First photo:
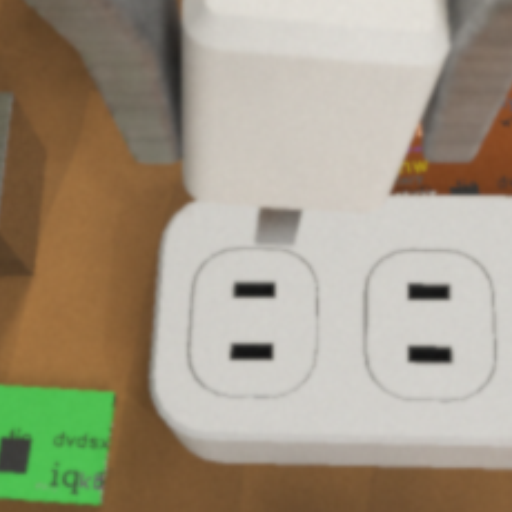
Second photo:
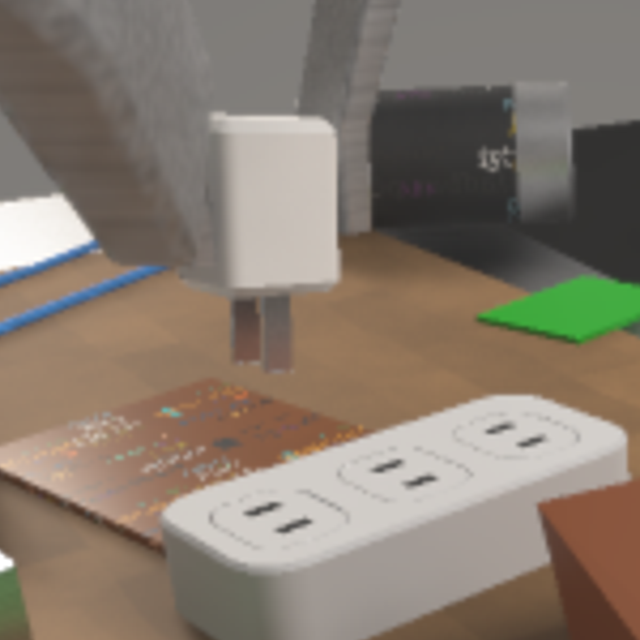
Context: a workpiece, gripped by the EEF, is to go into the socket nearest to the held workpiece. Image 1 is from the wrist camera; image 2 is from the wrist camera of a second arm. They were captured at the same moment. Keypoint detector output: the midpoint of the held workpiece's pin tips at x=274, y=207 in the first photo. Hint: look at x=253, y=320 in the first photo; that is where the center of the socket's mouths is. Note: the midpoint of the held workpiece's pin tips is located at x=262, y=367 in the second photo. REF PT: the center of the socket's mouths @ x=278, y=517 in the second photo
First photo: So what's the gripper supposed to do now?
Swing the workpiece's top 9° left, pivoting on its lower end. Shift the workpiece 6.9 mm left and 6.7 mm towards the camera. Then slide it straight in.
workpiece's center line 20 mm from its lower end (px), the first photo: x=288, y=131
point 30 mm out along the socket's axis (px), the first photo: x=238, y=253
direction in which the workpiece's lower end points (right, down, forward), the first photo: [-0.11, 0.34, 0.93]
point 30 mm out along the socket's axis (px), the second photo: x=259, y=385
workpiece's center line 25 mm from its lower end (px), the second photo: x=257, y=247
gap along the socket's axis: 30.6 mm
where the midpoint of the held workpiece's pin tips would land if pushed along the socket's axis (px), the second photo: x=281, y=500
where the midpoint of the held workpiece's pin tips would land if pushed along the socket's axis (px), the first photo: x=283, y=282
